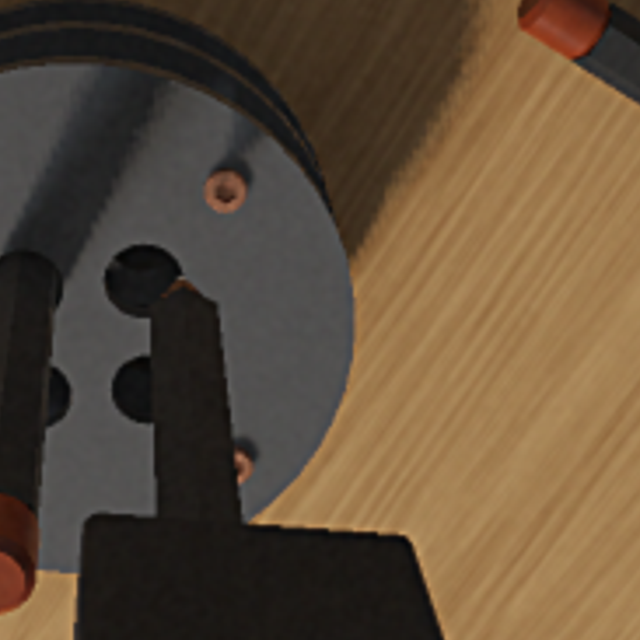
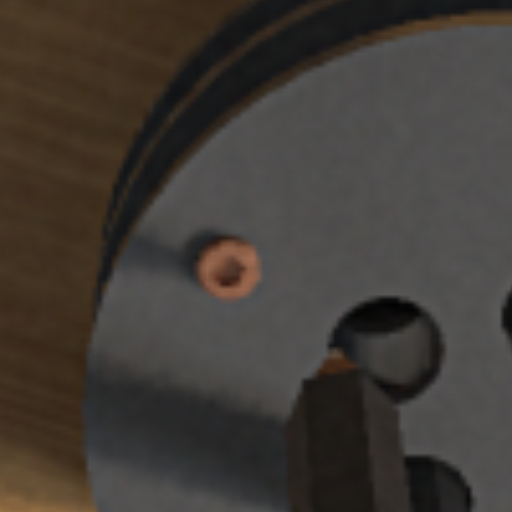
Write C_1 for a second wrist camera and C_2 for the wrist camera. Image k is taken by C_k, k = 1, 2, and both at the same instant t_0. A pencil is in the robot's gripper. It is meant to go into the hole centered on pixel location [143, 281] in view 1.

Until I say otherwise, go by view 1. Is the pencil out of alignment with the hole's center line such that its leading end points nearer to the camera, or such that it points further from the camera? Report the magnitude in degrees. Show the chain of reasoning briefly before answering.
Leading end at (181, 279)
50 mm back along its center line: (197, 499)
If it were straight, that would be at (197, 499)
The difference has a component of 0.0 px further from the camera
At about 9.8 px/mm, that's 0.0 / 9.8 = 0.0 mm
Its back end leans asin(0.0 / 50) = 0° that way
Answer: 0°

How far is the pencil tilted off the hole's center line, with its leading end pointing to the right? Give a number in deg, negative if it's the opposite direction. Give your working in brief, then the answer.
Leading end at (181, 279)
50 mm back along its center line: (197, 499)
If it were straight, that would be at (197, 499)
The difference has a component of 0.0 px to the right
At about 11.3 px/mm, that's 0.0 / 11.3 = 0.0 mm
Its back end leans asin(0.0 / 50) = 0° that way
Answer: 0

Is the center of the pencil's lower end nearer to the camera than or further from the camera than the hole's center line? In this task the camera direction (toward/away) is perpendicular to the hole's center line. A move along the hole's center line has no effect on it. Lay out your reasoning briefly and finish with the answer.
View 1: leading end at (181, 279), hole at (143, 281)
View 2: leading end at (335, 355), hole at (386, 352)
Let g be the gap along the axis, d the offset away from view 1's camera, and s the offset to the right in view 1
s ≈ 4.3 mm
In view 1 it looks -0.1 mm out along the axis: 0.39 g + 0.92 d - 0.02 s = -0.1
In view 2 it looks -3.9 mm across the axis (right is positive): 1.0 d - 0.06 s = -3.9
Solving: g = 8.6 mm, d = -3.6 mm
Answer: Nearer
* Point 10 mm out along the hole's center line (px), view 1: (144, 315)
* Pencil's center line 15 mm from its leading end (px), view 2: (342, 436)
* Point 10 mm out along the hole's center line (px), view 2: (392, 402)
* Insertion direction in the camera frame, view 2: [-0.01, -0.51, 0.86]
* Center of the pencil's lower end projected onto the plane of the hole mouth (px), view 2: (331, 311)
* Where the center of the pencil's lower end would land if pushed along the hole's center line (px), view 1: (178, 250)

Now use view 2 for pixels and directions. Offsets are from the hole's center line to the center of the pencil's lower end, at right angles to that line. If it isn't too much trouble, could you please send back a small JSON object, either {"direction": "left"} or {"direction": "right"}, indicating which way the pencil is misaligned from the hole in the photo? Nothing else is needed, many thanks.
{"direction": "left"}
